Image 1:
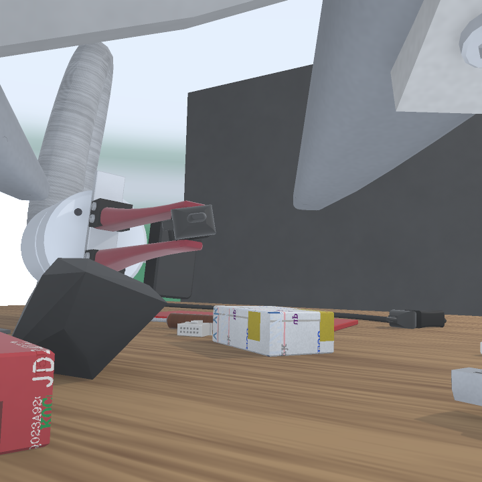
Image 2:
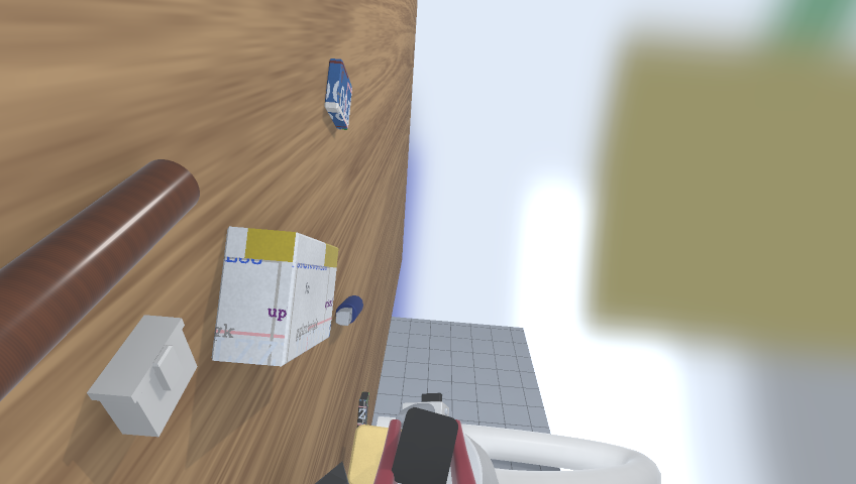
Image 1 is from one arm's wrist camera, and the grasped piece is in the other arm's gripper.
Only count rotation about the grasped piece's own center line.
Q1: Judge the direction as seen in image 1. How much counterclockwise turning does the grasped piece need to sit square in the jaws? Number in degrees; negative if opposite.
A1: -14
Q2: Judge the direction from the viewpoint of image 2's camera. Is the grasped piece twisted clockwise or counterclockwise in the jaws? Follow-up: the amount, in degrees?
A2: Clockwise, 14 degrees
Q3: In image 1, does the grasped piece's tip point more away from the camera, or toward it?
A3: Toward
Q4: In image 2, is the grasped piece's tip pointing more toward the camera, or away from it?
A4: Away
